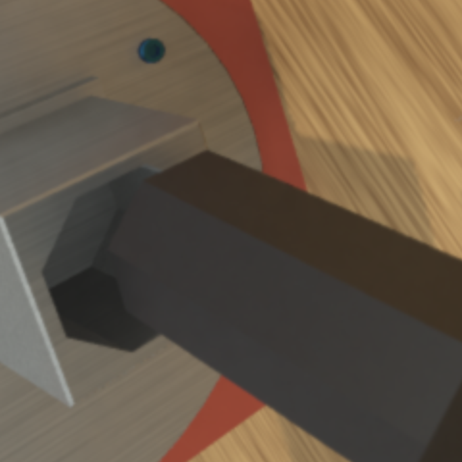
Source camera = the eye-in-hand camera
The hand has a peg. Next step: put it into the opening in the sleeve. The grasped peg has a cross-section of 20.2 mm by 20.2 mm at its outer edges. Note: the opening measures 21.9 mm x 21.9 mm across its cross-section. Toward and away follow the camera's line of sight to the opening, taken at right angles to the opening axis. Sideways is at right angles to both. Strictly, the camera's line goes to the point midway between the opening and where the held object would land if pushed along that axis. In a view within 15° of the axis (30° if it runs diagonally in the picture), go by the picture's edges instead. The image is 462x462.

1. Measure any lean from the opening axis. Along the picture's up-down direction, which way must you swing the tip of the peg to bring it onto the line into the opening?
Downward
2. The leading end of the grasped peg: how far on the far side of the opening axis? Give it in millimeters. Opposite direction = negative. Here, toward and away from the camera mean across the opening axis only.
0.2
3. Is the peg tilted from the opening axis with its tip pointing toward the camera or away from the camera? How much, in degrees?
toward, 3°
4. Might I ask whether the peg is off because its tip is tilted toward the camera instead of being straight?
Yes
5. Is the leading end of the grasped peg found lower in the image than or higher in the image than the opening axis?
higher
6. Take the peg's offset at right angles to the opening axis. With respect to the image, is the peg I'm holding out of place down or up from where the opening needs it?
up
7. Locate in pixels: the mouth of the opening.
[138, 258]
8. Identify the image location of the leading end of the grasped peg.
[195, 237]
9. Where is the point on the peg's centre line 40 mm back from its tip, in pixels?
[406, 352]
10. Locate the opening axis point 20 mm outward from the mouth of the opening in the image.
[224, 293]
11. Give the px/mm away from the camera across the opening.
7.2
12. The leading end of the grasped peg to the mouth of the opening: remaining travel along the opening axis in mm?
9.3 mm
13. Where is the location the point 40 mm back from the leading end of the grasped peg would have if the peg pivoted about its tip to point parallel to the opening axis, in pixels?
[406, 313]
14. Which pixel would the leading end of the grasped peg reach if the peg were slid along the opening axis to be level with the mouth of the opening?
[157, 224]
